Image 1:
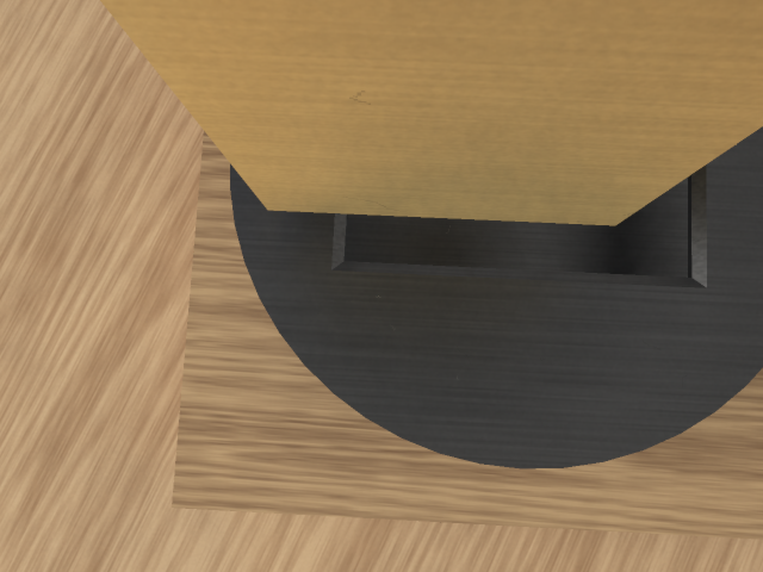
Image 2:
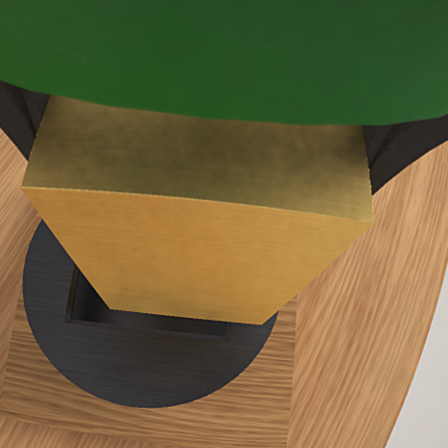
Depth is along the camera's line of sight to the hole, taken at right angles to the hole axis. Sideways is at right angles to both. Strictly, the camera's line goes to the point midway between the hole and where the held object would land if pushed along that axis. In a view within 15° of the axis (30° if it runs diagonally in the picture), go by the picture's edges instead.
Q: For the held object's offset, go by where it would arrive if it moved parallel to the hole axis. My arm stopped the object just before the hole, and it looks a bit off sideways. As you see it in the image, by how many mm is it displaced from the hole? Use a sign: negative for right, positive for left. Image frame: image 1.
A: +15 mm
